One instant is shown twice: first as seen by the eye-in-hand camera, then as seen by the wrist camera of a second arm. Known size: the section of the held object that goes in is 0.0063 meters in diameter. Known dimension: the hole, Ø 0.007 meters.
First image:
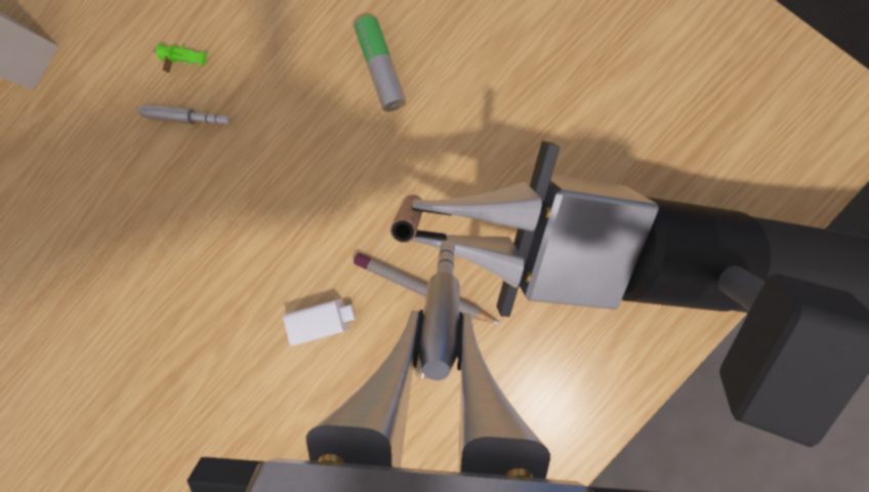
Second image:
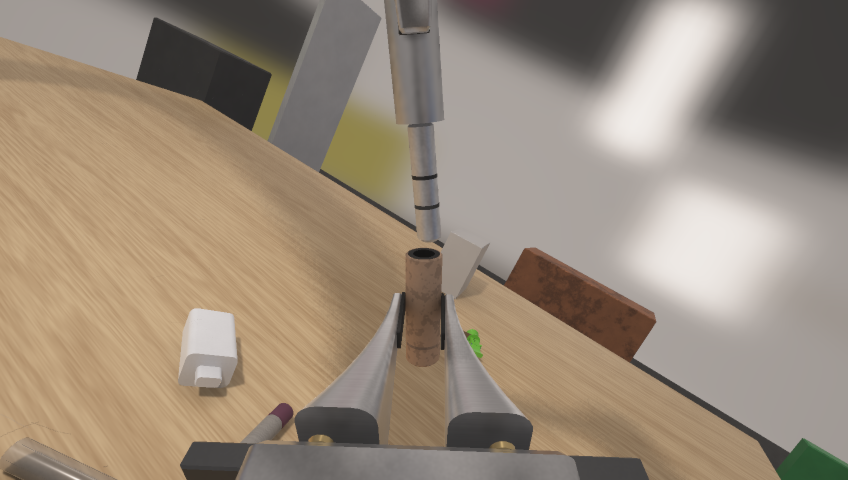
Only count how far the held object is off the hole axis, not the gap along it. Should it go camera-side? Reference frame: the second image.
No.

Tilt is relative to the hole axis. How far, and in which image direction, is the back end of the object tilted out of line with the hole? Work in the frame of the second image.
5° to the left

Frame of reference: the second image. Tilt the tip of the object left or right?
Left

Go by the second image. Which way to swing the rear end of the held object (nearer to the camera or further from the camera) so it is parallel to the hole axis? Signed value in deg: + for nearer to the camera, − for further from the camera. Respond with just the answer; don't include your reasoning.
-1
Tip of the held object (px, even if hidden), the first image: (447, 246)
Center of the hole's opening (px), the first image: (402, 231)
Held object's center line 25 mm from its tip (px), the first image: (444, 278)
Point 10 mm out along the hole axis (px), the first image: (399, 239)
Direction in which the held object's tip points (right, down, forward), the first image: [0.07, -0.47, 0.88]
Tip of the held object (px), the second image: (429, 239)
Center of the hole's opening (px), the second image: (423, 253)
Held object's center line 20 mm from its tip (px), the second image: (423, 163)
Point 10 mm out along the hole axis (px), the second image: (424, 223)
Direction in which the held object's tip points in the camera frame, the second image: [0.08, 0.93, 0.35]
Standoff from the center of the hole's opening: 12.0 mm
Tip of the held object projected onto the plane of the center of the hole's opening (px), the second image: (428, 280)
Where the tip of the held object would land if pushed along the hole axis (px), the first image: (448, 235)
